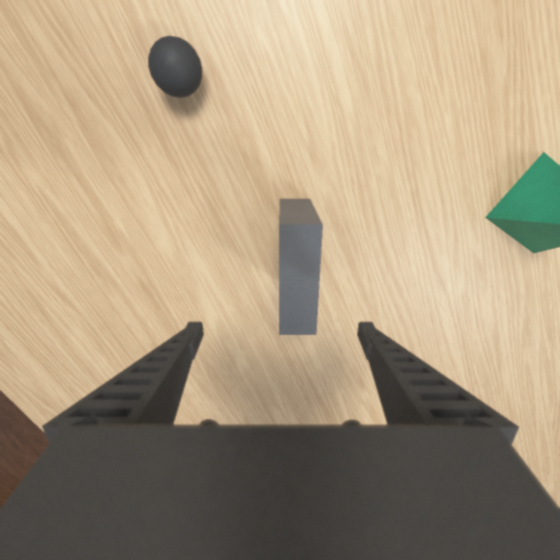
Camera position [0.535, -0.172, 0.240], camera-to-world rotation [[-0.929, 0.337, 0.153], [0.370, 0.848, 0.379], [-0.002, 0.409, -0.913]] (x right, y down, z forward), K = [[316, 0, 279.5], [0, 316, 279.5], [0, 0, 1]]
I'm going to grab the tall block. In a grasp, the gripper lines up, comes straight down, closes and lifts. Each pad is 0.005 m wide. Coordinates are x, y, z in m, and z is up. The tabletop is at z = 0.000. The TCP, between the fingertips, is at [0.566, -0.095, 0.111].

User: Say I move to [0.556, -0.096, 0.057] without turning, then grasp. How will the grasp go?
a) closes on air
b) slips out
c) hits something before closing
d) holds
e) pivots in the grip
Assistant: d

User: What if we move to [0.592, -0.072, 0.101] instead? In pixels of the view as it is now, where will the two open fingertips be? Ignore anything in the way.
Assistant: [184, 365] and [318, 365]

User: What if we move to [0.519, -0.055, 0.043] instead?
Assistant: [311, 298] and [416, 298]
